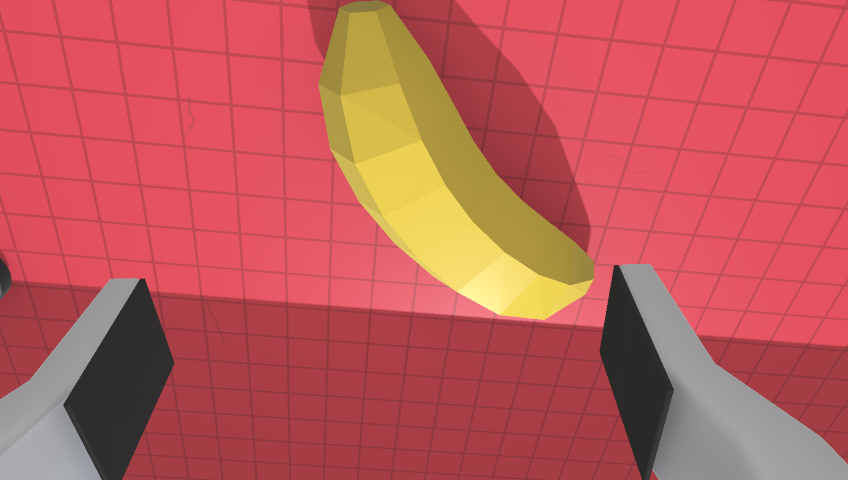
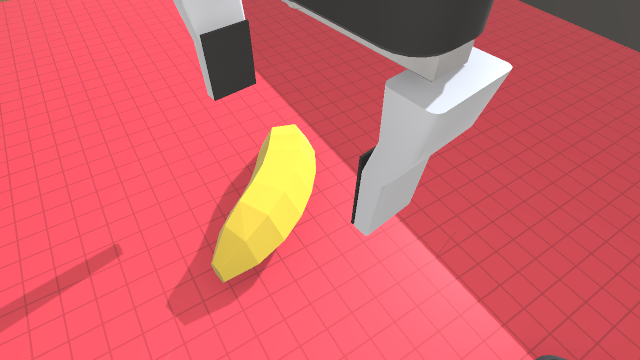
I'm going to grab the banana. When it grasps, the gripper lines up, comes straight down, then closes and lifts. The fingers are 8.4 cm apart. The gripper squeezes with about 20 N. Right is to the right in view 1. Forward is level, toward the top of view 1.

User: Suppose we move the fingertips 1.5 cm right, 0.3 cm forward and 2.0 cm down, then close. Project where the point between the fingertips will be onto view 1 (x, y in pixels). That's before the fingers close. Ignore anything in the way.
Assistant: (459, 244)

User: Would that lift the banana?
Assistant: No

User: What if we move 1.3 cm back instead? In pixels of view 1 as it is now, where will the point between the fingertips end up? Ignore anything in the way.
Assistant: (384, 366)

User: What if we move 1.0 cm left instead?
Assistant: (331, 316)
